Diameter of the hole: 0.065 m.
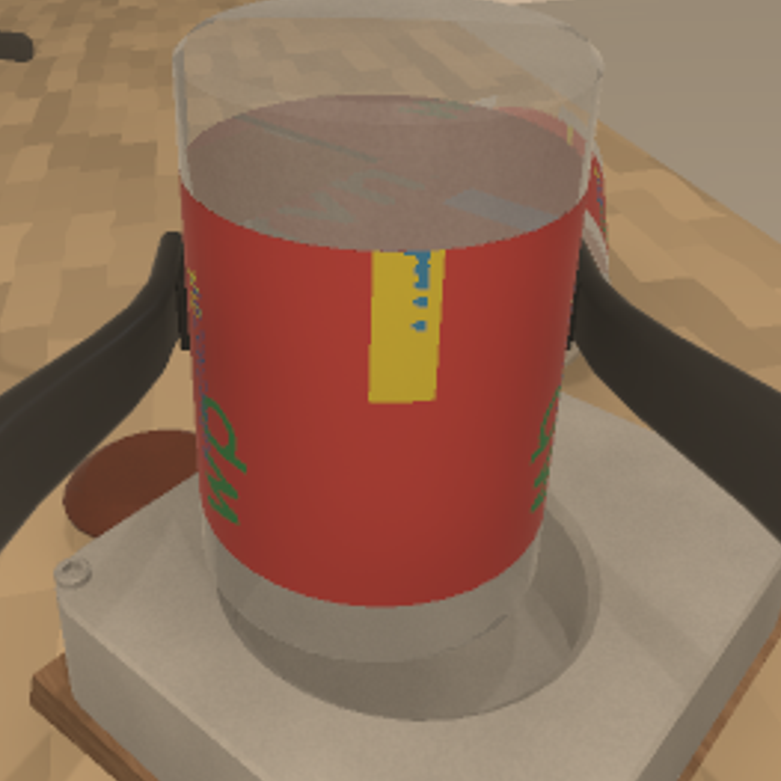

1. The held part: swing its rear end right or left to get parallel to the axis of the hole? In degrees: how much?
0°

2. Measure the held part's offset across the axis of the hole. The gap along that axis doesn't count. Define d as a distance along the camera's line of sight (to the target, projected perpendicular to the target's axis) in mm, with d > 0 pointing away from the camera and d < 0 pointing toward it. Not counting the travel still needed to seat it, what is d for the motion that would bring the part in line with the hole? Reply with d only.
-4.4

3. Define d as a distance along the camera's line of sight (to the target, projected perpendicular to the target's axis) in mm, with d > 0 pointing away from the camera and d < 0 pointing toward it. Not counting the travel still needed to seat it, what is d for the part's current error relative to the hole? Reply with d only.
4.4

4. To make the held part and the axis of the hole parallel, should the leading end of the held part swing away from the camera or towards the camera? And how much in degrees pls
0°

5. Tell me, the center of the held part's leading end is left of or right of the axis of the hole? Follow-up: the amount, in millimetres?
Left, 6.7 mm

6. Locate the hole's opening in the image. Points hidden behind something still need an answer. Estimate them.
[405, 556]

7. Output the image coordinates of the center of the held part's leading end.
[369, 536]

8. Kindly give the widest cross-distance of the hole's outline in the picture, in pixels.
365 px

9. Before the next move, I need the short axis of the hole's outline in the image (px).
262 px

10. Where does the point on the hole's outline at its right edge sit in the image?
[587, 569]

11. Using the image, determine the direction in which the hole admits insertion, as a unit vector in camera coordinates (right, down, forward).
[0.00, 0.89, 0.46]

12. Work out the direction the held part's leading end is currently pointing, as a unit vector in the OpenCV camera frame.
[0.00, 0.89, 0.46]

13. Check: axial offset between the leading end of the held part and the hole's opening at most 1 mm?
Yes

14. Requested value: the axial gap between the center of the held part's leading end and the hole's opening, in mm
0.1 mm

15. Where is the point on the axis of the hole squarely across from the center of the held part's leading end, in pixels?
[405, 556]

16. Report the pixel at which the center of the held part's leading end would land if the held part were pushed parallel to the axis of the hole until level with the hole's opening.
[369, 537]

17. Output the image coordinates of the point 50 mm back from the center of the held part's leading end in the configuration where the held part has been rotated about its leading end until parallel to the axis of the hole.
[377, 302]
